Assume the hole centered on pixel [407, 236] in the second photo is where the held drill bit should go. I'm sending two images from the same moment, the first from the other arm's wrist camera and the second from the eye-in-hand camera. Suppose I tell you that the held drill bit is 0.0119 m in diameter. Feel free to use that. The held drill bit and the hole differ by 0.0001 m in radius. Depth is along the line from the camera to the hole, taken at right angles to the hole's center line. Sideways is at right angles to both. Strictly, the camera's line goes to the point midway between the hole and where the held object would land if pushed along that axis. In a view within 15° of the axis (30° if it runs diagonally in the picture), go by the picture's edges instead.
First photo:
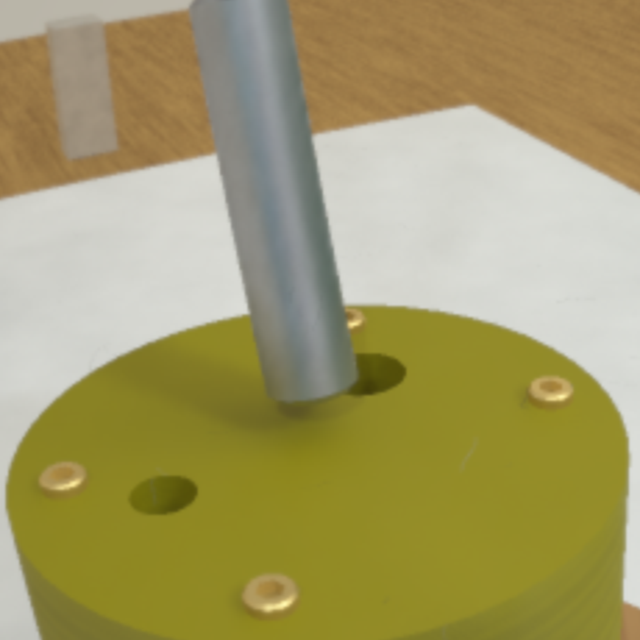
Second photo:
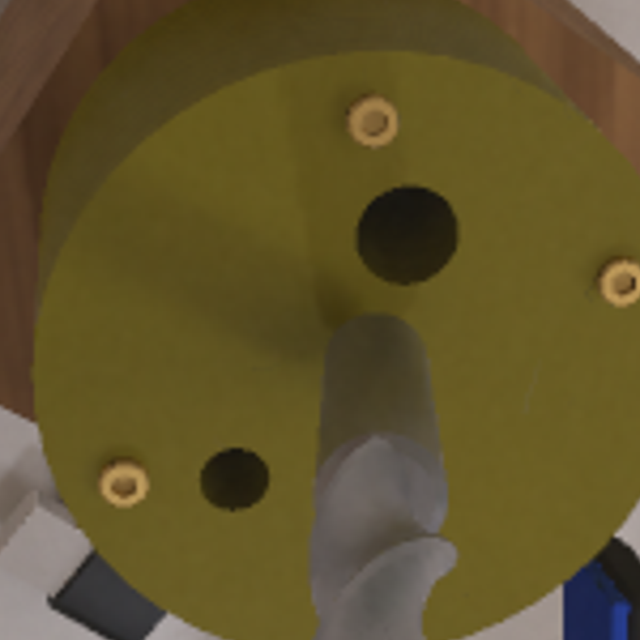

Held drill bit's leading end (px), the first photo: x=314, y=392
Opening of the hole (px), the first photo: x=362, y=373
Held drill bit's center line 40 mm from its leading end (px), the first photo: x=252, y=82
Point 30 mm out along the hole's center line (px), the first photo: x=348, y=168
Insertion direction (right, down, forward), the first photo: [0.02, 0.90, 0.43]
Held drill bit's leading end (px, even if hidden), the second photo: x=376, y=360
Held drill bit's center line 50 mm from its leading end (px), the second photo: x=380, y=496
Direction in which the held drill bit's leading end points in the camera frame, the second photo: [-0.04, -0.25, 0.97]
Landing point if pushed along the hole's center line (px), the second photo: x=370, y=344
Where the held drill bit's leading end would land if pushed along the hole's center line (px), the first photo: x=317, y=424
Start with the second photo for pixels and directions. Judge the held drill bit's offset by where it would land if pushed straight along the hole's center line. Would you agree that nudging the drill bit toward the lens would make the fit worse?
No
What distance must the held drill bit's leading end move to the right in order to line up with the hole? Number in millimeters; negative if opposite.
9.1
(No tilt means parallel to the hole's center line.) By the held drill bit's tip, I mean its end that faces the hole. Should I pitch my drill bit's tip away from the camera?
No.
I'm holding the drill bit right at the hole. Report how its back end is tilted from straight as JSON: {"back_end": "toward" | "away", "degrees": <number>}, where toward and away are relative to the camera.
{"back_end": "toward", "degrees": 12}
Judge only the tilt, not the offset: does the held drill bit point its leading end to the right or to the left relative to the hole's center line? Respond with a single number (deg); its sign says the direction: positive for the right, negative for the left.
4
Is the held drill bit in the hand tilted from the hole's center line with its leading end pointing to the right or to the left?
Right
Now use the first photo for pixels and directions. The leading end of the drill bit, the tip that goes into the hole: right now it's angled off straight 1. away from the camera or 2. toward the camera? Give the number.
2
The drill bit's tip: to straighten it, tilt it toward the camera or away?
Away, by 11°.
